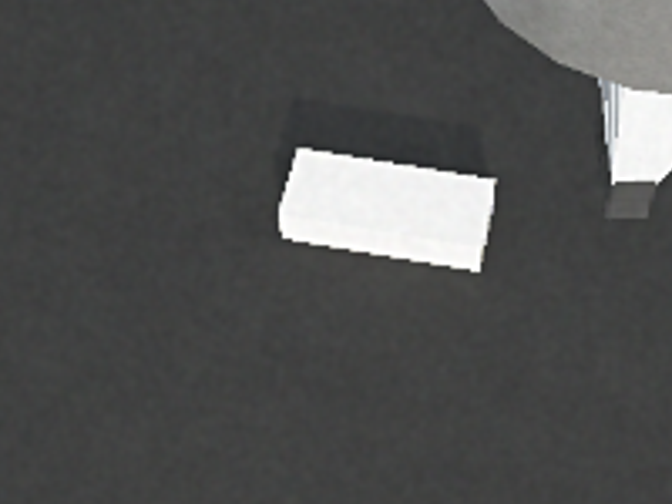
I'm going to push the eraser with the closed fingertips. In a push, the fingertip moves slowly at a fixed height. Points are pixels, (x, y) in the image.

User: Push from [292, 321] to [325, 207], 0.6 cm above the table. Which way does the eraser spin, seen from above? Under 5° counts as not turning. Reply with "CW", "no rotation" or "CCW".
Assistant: CW
